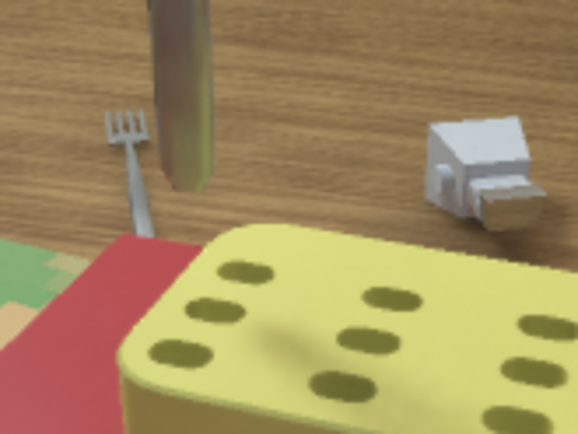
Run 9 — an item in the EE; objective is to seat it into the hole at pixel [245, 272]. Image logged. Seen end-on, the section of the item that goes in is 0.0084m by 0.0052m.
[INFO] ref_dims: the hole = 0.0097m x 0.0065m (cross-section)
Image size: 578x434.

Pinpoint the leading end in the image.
(189, 187)
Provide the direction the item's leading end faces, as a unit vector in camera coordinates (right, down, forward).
[-0.02, 0.82, 0.57]
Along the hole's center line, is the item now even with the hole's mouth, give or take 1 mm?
No
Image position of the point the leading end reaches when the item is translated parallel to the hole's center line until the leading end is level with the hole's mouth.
(194, 288)
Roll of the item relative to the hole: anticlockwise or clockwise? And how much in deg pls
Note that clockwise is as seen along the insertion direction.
Hard to tell from this view: somewhere between 1° anticlockwise and 30° anticlockwise. I'd look again from closer, or from another side.
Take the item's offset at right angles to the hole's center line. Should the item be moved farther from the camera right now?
Yes
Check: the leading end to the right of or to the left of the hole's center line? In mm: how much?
8.1 mm left
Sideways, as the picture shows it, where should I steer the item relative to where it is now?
Further right
